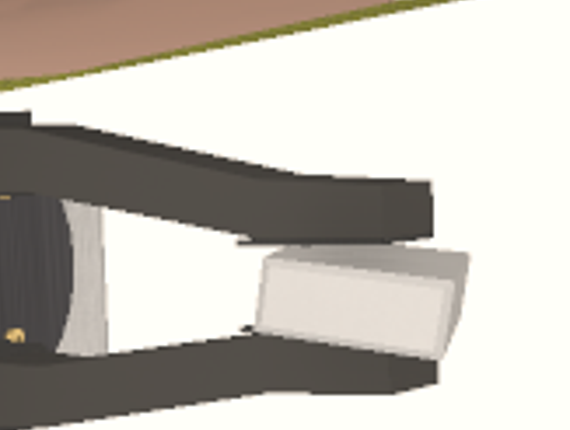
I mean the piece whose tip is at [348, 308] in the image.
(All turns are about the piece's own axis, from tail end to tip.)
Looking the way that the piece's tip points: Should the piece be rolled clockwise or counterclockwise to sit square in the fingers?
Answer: clockwise

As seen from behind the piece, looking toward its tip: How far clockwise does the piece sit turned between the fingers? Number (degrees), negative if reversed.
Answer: -10
